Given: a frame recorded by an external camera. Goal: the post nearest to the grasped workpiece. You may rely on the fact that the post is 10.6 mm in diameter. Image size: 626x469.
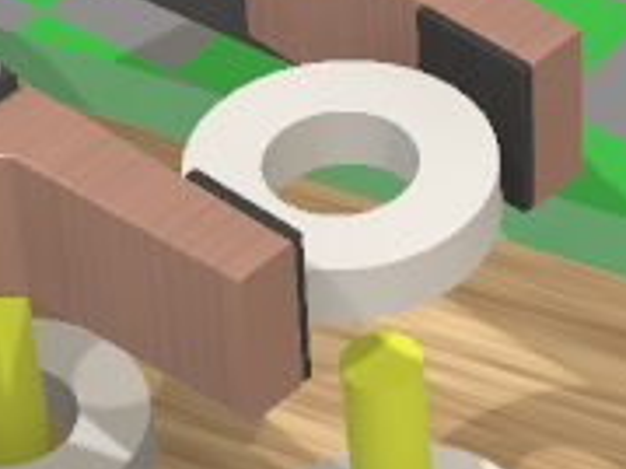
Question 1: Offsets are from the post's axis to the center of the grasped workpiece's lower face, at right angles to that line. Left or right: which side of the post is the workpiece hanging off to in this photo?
left
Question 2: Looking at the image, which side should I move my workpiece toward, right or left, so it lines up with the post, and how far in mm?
Right, 2.9 mm
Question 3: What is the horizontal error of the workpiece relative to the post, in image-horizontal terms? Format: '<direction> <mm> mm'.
left 2.9 mm
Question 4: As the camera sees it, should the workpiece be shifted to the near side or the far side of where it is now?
the near side
